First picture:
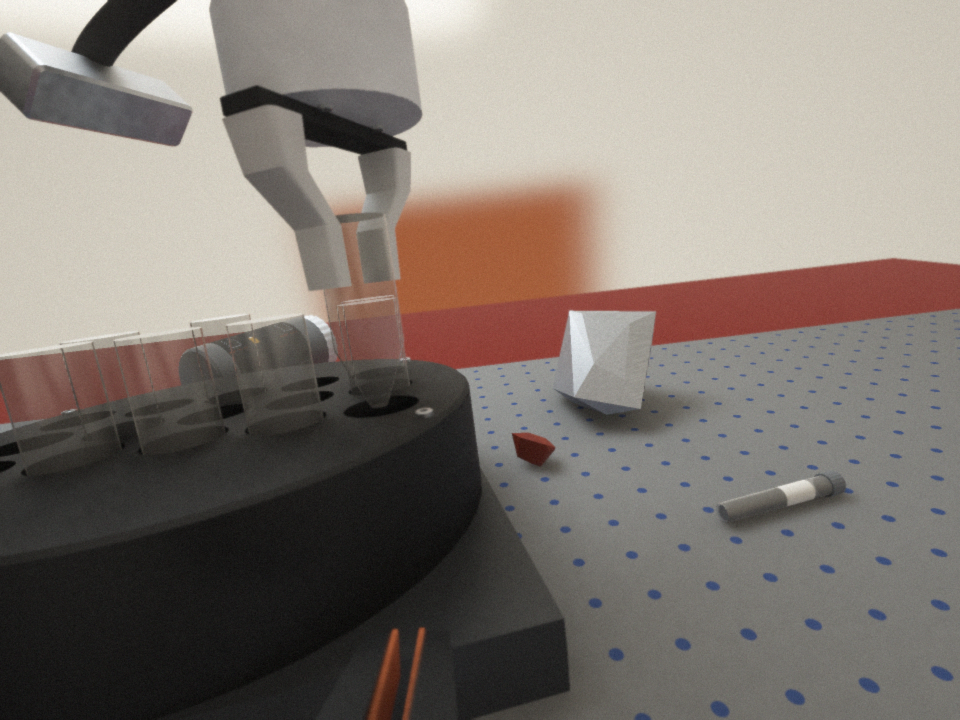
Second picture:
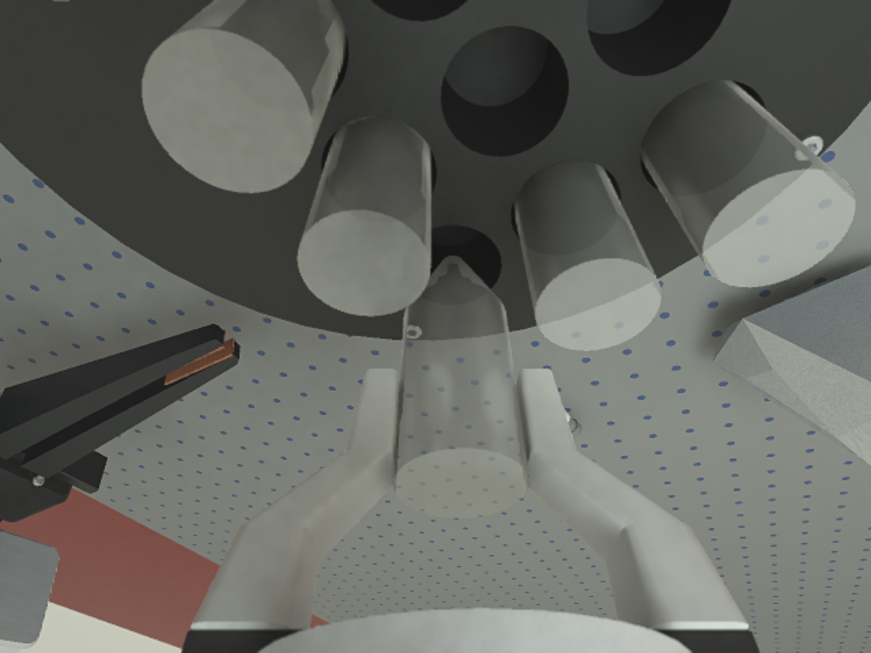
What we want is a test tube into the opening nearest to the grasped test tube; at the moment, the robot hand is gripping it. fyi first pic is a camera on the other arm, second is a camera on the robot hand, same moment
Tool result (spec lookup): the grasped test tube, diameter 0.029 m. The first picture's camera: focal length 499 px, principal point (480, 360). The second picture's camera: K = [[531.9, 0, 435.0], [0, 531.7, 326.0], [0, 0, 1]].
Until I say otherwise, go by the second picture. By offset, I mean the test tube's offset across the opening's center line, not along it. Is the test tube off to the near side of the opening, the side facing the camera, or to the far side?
near
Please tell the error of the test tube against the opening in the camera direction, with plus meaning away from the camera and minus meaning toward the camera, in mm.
-1.2 mm
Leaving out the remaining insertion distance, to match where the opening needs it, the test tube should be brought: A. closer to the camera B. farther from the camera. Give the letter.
B
